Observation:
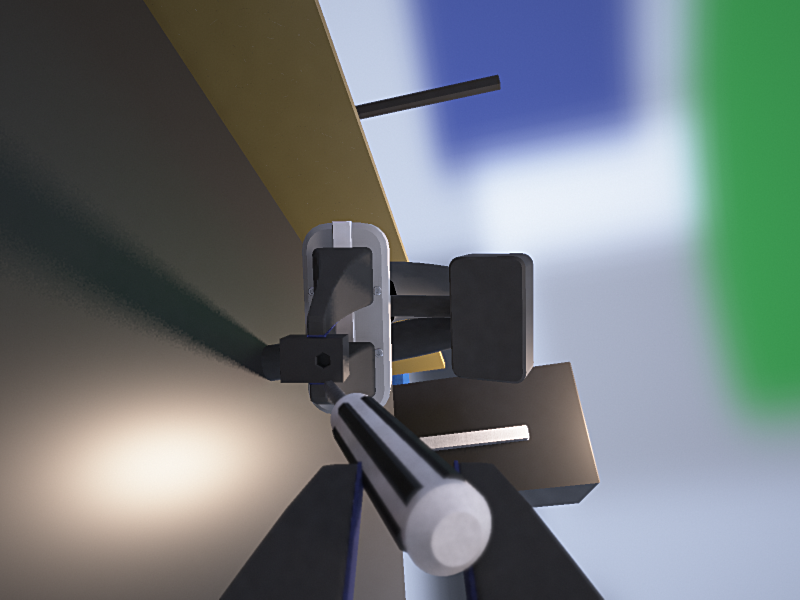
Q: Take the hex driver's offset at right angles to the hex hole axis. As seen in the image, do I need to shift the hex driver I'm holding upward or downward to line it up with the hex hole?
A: upward
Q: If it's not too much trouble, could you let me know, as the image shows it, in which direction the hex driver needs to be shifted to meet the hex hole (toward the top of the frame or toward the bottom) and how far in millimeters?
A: Toward the top of the frame, 9.5 mm
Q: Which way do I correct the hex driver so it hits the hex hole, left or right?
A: left
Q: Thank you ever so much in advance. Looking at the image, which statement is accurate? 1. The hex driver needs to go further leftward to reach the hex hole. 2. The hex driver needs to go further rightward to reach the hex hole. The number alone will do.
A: 1
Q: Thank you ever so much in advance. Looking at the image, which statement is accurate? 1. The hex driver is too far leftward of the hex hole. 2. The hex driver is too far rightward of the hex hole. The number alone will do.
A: 2
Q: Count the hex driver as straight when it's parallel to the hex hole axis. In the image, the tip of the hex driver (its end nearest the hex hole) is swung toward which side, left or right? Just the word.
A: left
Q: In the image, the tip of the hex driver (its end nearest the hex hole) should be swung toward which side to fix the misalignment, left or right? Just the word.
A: right
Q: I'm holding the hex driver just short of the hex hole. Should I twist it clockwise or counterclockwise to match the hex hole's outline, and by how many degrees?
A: Counterclockwise, 23 degrees.
